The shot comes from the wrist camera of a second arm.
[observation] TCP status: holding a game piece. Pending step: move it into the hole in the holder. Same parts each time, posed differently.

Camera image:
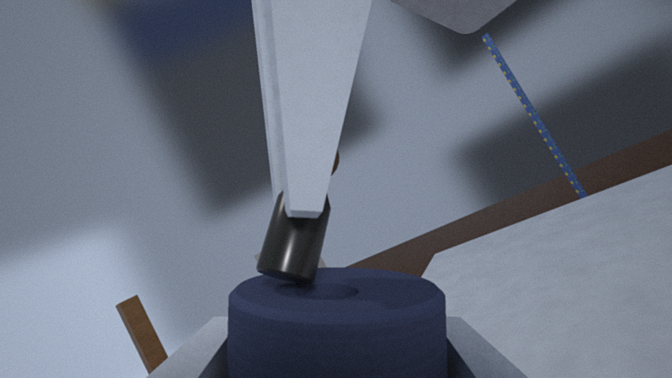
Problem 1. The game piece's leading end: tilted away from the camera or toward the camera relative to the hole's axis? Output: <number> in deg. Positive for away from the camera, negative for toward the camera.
-17

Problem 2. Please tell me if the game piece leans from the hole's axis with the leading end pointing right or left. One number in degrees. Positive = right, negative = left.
-13

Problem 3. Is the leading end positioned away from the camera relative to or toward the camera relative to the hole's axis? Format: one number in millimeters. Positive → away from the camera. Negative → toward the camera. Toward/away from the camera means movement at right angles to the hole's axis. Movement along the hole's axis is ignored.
2.7
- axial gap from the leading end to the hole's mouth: 2.2 mm

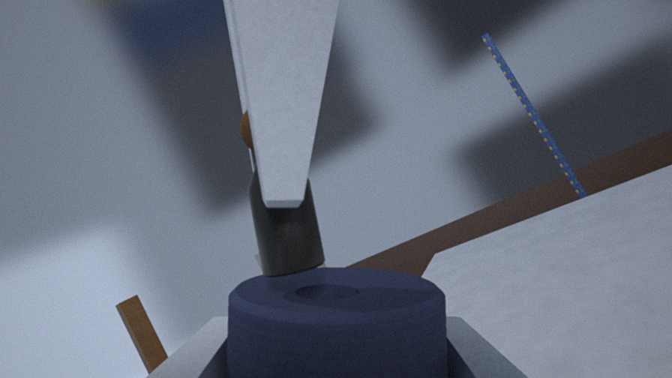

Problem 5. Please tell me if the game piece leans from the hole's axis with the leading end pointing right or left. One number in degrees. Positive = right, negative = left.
11

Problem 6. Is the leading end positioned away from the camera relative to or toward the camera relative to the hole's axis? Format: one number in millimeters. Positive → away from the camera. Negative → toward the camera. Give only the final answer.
-0.9
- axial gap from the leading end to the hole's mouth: 4.5 mm

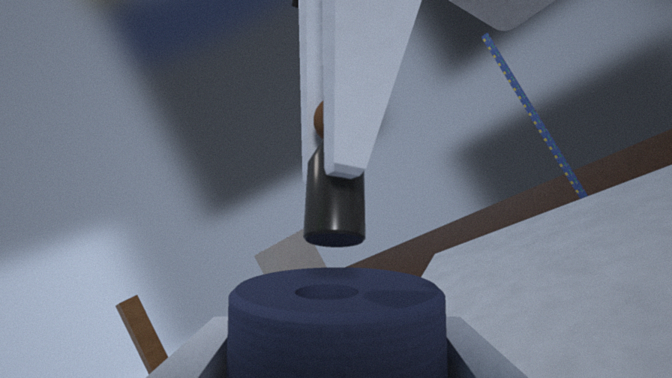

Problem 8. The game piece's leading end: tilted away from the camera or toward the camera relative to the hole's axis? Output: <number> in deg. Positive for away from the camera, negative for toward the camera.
-19

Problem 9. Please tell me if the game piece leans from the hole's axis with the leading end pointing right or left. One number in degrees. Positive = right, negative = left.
-2

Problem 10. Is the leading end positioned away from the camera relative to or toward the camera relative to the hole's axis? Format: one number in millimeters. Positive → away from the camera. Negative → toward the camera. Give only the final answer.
-1.5
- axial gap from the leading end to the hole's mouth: 10.0 mm

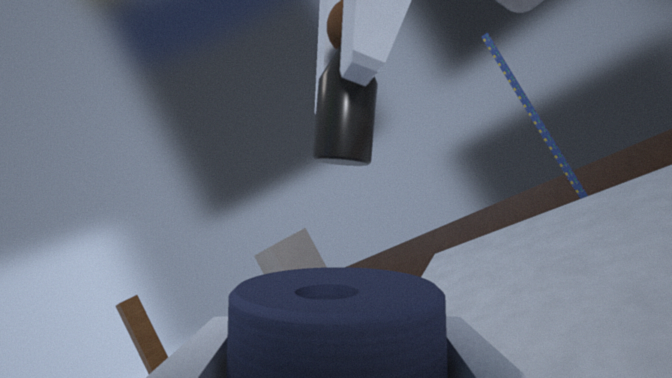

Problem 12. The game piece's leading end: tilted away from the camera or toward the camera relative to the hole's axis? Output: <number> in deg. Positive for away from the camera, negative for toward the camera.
4

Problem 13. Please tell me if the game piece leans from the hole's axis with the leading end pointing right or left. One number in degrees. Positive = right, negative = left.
-5

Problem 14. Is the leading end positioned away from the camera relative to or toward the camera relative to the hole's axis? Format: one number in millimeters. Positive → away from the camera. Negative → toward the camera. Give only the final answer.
0.7
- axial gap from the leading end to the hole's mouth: 25.7 mm

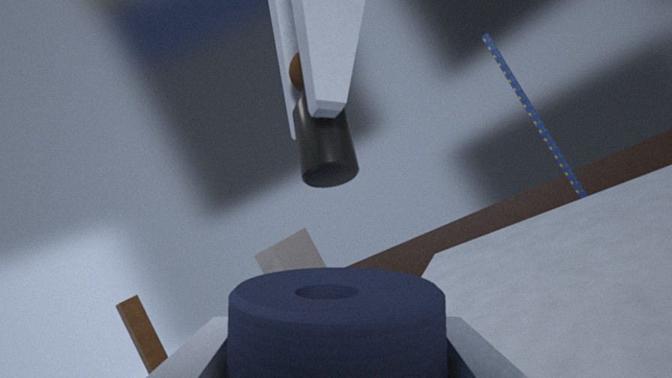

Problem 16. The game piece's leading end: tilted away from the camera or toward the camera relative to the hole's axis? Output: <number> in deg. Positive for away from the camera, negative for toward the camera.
-17

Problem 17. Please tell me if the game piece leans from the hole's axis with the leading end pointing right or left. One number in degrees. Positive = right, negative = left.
10

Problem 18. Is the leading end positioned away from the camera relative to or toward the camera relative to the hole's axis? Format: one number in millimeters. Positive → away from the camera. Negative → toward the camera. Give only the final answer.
2.1
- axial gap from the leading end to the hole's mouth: 22.9 mm

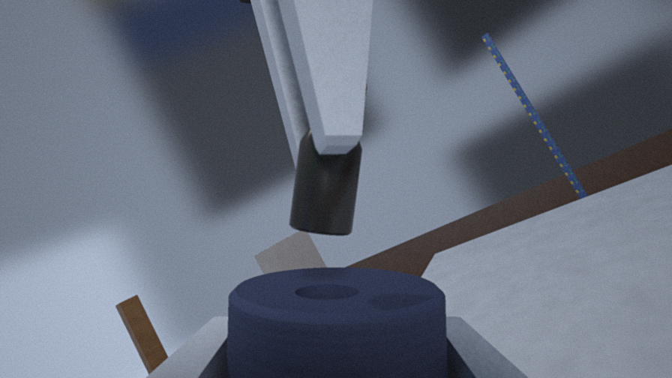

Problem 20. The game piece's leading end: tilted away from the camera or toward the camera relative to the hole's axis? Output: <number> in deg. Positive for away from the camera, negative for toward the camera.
4

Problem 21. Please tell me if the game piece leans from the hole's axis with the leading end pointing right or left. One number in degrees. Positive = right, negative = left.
-7

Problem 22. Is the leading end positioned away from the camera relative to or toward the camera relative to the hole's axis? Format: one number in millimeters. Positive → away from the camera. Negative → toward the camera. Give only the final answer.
-2.1
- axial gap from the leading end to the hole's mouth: 12.0 mm

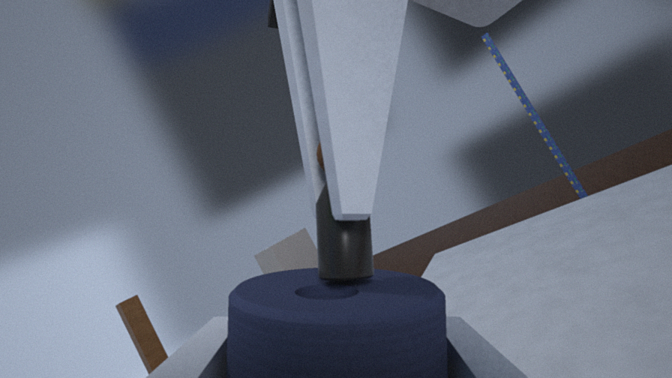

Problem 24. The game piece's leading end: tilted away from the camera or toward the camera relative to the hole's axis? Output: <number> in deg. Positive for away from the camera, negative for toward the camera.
-6

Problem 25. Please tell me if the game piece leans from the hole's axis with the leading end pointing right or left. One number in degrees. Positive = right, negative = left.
3

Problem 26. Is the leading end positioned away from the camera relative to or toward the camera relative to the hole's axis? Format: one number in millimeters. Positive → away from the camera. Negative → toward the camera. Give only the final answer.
6.8
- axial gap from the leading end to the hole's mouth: 1.3 mm

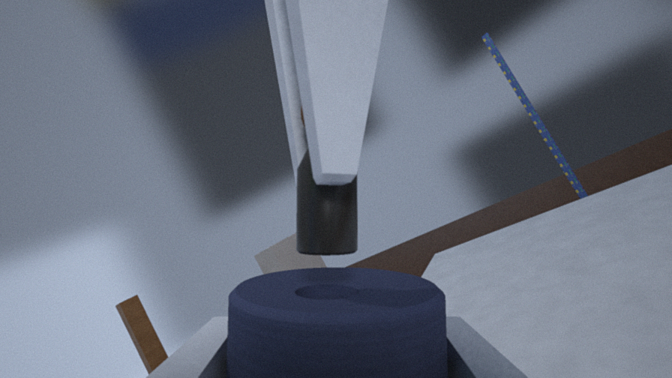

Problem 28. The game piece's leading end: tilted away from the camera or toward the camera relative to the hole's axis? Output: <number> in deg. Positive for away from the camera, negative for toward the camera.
0

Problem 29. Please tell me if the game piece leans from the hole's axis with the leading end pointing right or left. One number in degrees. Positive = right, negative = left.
0

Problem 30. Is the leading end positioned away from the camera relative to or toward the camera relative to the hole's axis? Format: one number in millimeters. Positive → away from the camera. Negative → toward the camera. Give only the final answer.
0.0
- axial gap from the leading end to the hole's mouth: 7.6 mm
